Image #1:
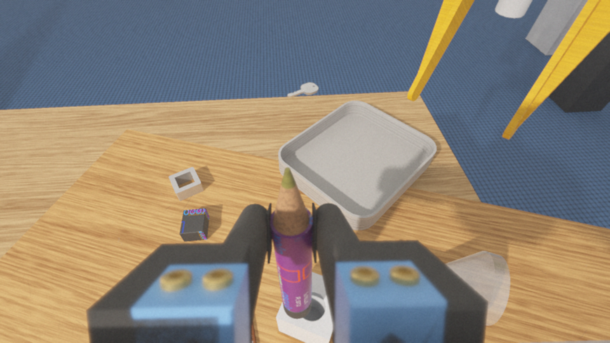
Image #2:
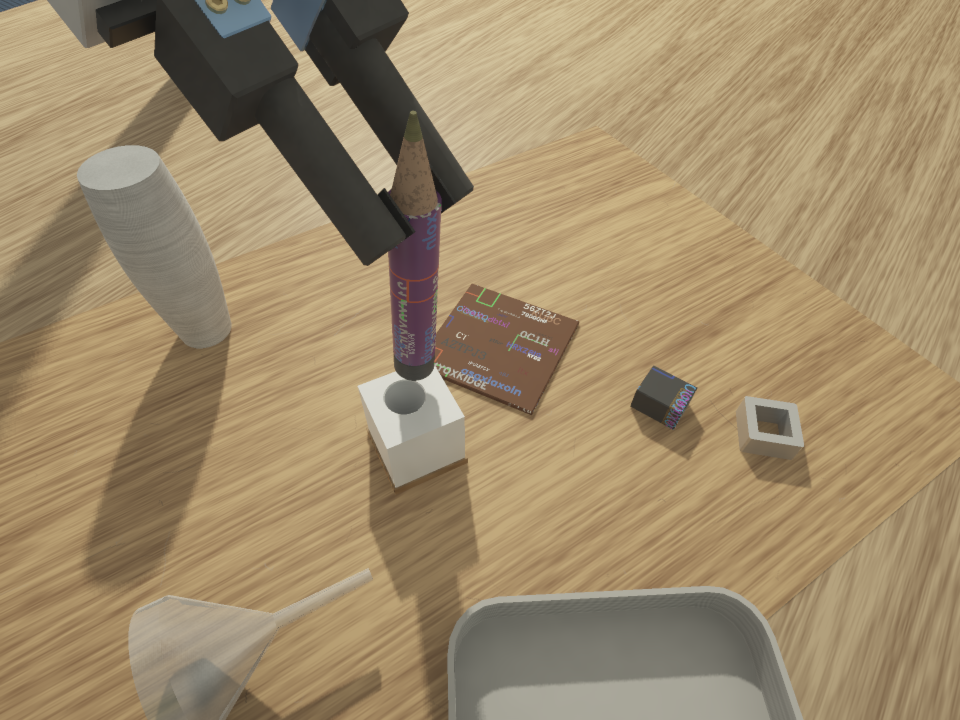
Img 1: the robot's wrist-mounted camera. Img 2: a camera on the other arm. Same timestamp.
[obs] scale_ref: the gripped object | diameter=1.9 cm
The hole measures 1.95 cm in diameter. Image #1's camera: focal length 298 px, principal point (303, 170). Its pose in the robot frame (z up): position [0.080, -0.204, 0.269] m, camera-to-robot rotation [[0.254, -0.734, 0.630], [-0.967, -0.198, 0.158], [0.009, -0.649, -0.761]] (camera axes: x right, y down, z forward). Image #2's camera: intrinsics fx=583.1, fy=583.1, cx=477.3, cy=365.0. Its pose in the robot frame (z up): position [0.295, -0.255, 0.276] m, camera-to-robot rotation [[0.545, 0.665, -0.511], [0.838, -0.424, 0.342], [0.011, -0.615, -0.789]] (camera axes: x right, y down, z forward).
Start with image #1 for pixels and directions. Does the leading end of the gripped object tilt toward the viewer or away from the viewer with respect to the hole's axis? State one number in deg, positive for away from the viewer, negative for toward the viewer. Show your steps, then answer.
Leading end at (297, 304)
50 mm back along its center line: (294, 269)
If it were straight, that would be at (296, 276)
The difference has a component of 7.1 px away from the viewer
At about 1.81 px/mm, that's 7.1 / 1.81 = 3.9 mm
Its top leans asin(3.9 / 50) = 4° that way, so its leading end points toward the viewer
Final answer: -4

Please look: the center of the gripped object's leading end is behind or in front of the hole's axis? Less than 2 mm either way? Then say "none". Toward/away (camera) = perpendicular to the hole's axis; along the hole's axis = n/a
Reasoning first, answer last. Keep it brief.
Image #1: leading end at (297, 304), hole at (312, 305)
Image #2: leading end at (414, 365), hole at (404, 396)
Let g be the gap along the axis, d the offset away from image #1's camera, and s the offset to the right in image #1
s ≈ -10.1 mm
In image #1 it looks -0.5 mm out along the axis: 0.28 g + 0.96 d + 0.08 s = -0.5
In image #2 it looks 13.8 mm out along the axis: 0.58 g - 0.68 d - 0.45 s = 13.8
Solving: g = 12.2 mm, d = -3.2 mm
Final answer: In front

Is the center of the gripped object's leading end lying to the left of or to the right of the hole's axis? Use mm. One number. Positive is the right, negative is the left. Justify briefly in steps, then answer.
Leading end at (297, 304), hole at (312, 305)
Gap along the axis ≈ 12.3 mm
Pushed straight in, it lands at (297, 309)
Its miss has a component of 14.3 px to the left
Scale that way ≈ 1.42 px/mm
Offset = 14.3 / 1.42 = 10.1 mm
Final answer: -10.1

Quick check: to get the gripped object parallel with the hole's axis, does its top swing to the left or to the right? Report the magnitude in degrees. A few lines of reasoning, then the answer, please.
Leading end at (297, 304)
50 mm back along its center line: (294, 269)
If it were straight, that would be at (296, 276)
The difference has a component of 2.5 px to the left
At about 1.83 px/mm, that's 2.5 / 1.83 = 1.4 mm
Its top leans asin(1.4 / 50) = 2° that way, so its leading end points to the right
Final answer: Right, 2 degrees
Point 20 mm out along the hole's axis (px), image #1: (313, 296)
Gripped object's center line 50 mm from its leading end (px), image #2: (414, 292)
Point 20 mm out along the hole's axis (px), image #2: (400, 371)
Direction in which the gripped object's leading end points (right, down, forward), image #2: [-0.09, 0.58, 0.81]
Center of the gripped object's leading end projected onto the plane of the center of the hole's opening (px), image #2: (416, 380)
